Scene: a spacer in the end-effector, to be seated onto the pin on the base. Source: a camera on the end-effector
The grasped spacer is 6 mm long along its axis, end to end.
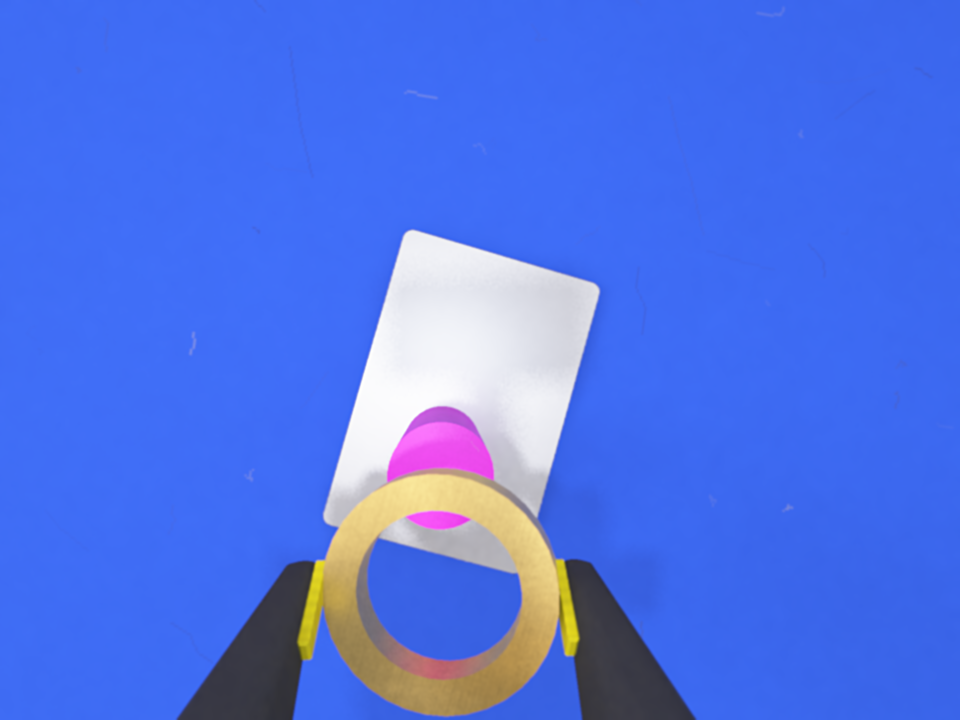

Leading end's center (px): (444, 581)
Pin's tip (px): (440, 475)
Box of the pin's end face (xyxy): [387, 422, 493, 529]
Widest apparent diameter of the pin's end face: 108 px
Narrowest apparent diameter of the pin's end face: 106 px
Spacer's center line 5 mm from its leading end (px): (438, 592)
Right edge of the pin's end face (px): (494, 475)
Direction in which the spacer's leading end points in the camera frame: [0.12, 0.00, 0.99]
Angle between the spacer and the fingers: 33.8°
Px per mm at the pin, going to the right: 4.5
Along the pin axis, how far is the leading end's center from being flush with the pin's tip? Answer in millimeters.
Unclear when looking along the axis: probably 27 to 41 mm. A side view would help.
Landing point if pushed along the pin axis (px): (444, 531)
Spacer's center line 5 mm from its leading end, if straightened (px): (444, 592)
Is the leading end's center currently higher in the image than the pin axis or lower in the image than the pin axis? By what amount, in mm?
12 mm lower
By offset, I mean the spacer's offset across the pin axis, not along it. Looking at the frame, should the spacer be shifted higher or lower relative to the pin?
Higher
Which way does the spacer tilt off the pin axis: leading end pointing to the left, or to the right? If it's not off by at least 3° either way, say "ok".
Right
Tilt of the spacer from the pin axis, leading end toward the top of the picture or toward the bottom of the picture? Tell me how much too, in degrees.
0.7° up
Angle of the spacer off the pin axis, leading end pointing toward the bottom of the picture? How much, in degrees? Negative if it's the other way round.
-0.7
